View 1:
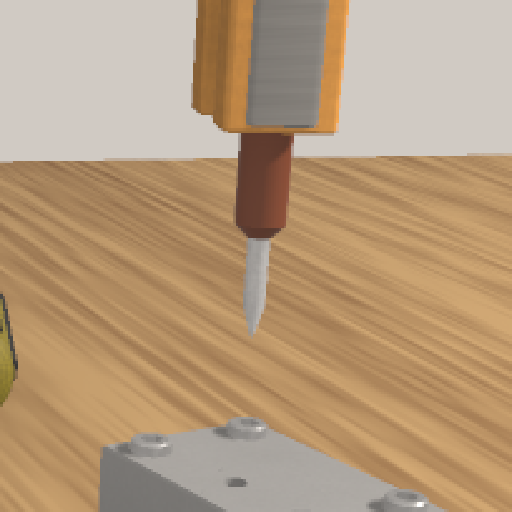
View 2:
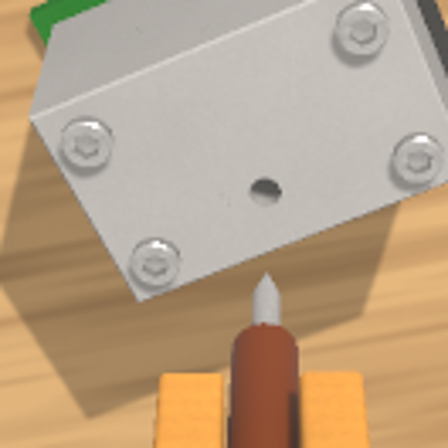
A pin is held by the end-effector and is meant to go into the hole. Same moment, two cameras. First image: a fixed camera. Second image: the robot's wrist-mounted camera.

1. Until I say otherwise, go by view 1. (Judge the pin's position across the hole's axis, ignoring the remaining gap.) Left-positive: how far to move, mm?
0.8 mm
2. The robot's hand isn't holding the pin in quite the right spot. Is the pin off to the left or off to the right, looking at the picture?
It's off to the right.
